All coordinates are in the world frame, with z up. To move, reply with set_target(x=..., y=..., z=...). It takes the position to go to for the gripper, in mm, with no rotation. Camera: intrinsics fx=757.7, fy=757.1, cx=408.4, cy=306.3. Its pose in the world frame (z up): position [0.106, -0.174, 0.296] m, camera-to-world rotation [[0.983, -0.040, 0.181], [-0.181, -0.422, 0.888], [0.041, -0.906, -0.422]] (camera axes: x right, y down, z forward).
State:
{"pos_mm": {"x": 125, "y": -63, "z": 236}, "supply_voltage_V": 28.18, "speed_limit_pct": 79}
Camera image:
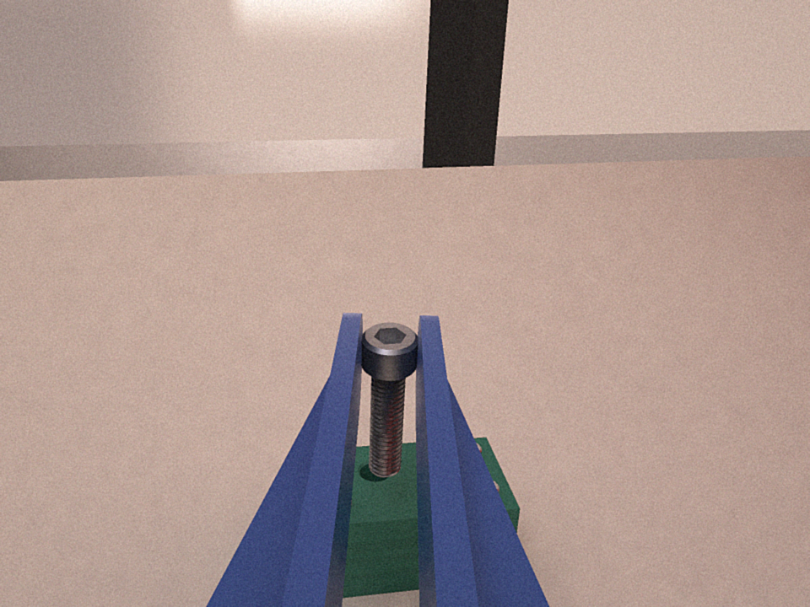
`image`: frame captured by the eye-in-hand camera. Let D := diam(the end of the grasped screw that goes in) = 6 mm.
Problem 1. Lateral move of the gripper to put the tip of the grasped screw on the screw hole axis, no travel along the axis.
set_target(x=125, y=-49, z=236)
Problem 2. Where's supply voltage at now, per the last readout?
28.18 V
